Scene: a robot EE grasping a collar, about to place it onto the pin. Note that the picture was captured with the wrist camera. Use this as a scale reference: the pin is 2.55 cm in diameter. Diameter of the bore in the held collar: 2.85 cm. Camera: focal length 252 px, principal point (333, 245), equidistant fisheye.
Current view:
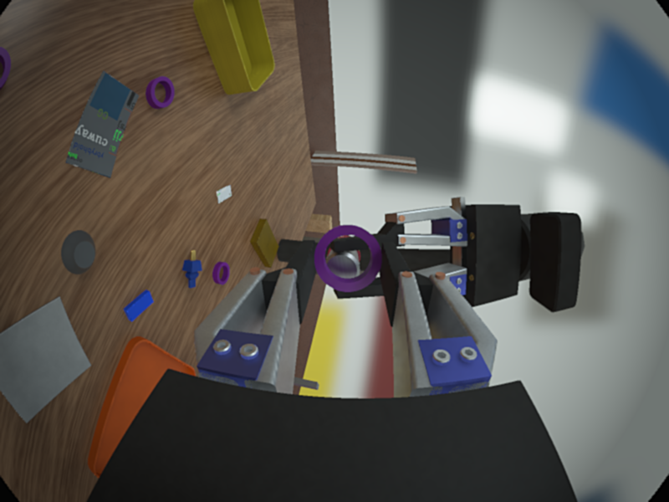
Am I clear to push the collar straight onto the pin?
No. Swing the collar's tail end 2.2° left, pivoting on its leading end. Shift the collar 4.6 mm left and 11.9 mm down in the image. Then guide it straight on.
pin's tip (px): (341, 270)
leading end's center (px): (347, 256)
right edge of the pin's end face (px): (356, 270)
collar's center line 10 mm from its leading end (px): (348, 259)
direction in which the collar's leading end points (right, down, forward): [0.03, -0.13, 0.99]

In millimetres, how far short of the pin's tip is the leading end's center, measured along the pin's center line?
Hard to tell when looking along the axis: roughly 7 to 25 mm. A look from the side would settle it.
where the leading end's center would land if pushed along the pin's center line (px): (348, 253)
